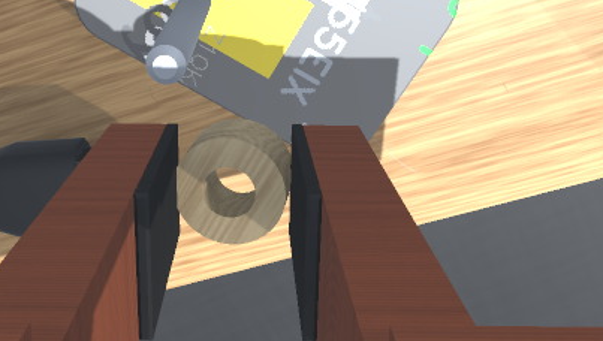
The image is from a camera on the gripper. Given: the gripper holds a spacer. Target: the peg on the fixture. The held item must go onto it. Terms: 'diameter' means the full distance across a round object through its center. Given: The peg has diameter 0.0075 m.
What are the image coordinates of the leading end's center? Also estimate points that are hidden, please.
[240, 169]
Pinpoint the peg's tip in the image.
[164, 67]
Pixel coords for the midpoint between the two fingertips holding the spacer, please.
[234, 179]
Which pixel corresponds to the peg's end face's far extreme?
[161, 78]
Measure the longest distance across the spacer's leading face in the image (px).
107
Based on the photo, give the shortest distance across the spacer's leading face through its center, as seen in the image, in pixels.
97
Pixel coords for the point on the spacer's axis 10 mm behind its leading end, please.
[229, 191]
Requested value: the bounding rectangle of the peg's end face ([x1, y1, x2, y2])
[152, 55, 177, 79]
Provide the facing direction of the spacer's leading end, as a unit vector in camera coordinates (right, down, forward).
[0.18, -0.40, 0.90]
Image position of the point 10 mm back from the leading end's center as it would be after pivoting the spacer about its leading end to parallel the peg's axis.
[237, 194]
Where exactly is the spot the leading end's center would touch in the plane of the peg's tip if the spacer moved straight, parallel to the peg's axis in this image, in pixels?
[244, 144]
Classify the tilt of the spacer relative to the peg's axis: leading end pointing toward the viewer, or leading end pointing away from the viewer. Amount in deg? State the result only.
0°
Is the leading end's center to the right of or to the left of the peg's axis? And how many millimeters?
18 mm right
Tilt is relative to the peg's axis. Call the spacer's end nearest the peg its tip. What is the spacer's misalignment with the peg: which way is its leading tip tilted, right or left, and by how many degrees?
Right, 8 degrees
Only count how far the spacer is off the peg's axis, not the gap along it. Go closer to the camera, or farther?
Closer.
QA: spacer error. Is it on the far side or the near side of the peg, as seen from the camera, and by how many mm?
Far side, 10 mm
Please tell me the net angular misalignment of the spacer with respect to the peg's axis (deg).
8
